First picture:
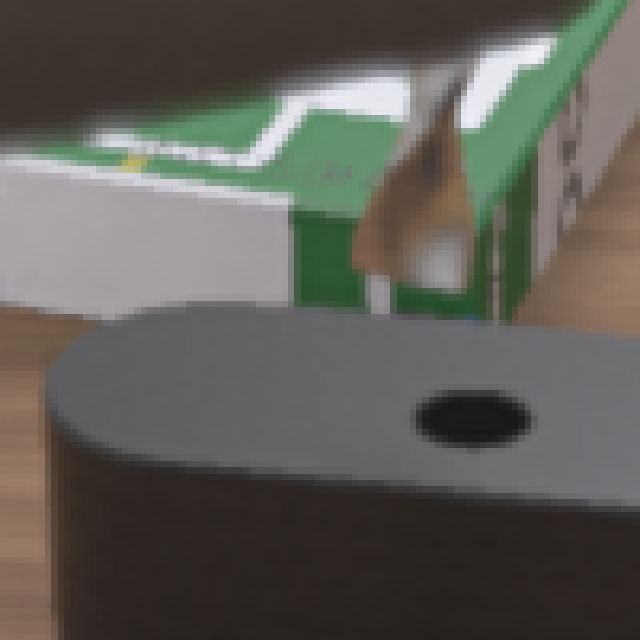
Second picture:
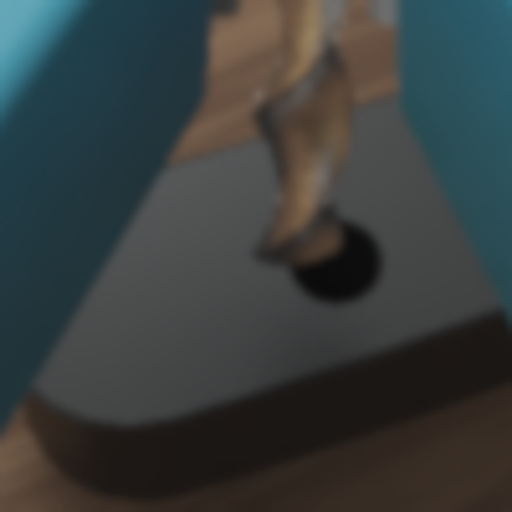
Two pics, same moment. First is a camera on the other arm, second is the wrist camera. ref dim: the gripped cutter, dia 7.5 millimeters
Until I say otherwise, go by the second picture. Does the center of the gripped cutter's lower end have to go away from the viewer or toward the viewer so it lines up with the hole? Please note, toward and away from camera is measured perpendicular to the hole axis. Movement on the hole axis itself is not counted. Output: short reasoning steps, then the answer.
The second picture: bottom at (297, 246), hole at (335, 261)
The first picture: bottom at (409, 276), hole at (472, 419)
Let g be the gap along the axis, d the offset away from the second picture's camera, and s the offset to the right in the second picture
s ≈ -3.1 mm
In the second picture it looks 0.9 mm out along the axis: 0.34 g + 0.94 d + 0.02 s = 0.9
In the first picture it looks 8.9 mm out along the axis: 0.87 g + 0.42 d - 0.27 s = 8.9
Solving: g = 10.6 mm, d = -2.8 mm
So: away
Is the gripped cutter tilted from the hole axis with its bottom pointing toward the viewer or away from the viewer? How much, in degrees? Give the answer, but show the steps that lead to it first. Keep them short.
Bottom at (297, 246)
20 mm back along its center line: (302, 92)
If it were straight, that would be at (301, 153)
The difference has a component of 64.5 px away from the viewer
At about 12.41 px/mm, that's 64.5 / 12.41 = 5.2 mm
Its back end leans asin(5.2 / 20) = 15° that way, so its bottom points toward the viewer
So: 15° toward
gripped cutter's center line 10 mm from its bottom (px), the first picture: (431, 122)
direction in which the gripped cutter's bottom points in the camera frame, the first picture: [-0.15, 0.93, 0.34]
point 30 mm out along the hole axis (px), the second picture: (347, 125)
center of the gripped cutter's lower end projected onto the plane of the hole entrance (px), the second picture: (296, 288)
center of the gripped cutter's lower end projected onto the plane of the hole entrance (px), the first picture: (408, 422)
